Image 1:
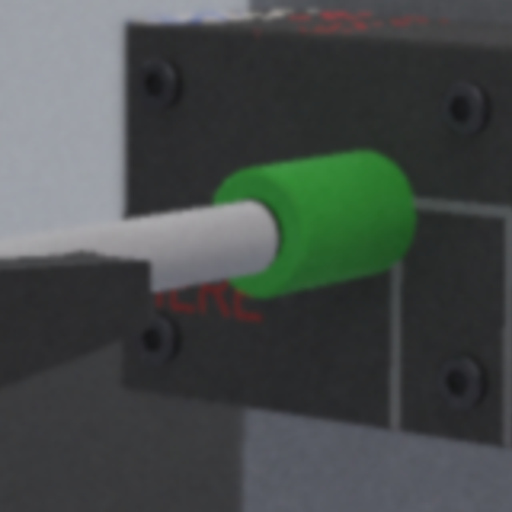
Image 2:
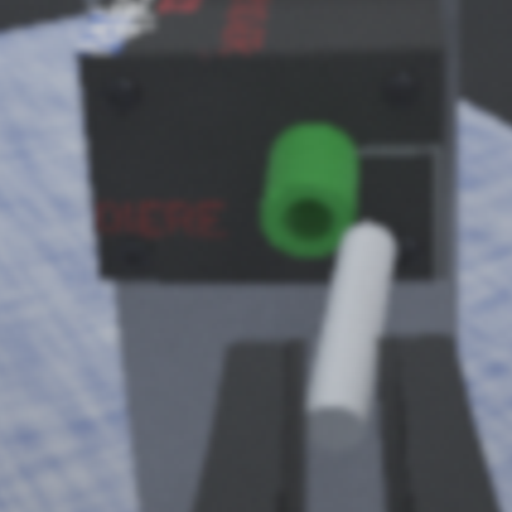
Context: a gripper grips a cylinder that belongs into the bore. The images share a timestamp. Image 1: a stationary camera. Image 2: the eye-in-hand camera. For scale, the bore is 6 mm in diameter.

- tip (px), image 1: [251, 237]
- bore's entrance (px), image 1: [254, 233]
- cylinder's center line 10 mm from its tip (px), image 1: [155, 253]
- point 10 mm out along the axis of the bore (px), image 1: [171, 249]
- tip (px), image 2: [368, 246]
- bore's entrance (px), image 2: [308, 220]
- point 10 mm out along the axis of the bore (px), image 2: [304, 265]
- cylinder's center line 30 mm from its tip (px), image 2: [336, 411]
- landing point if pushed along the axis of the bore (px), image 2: [368, 208]
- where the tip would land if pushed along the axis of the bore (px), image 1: [320, 224]

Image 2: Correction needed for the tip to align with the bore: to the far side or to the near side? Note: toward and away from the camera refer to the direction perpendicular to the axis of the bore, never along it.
far side

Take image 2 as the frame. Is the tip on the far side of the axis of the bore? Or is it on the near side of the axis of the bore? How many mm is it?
near side, 1.8 mm

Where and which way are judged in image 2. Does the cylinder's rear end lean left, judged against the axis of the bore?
yes

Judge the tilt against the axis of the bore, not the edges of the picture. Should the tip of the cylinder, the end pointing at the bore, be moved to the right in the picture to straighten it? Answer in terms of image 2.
No
